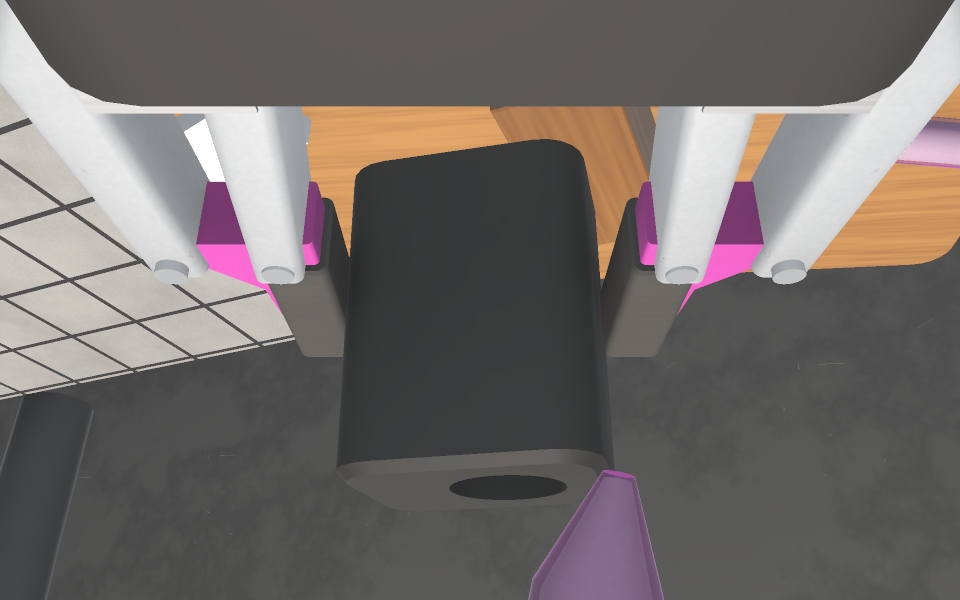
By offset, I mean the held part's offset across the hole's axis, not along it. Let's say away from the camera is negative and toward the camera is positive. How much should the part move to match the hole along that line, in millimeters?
-22 mm

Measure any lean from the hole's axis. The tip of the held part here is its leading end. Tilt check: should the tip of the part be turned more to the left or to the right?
left

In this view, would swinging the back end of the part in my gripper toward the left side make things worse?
Yes

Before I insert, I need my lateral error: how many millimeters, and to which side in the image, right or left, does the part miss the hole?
16 mm, right

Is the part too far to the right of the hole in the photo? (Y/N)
Y

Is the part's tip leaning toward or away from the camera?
It's leaning toward the camera.

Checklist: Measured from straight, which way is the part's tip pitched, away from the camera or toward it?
The tip is pitched 5.1° toward the camera.

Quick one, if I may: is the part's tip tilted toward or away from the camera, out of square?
Toward
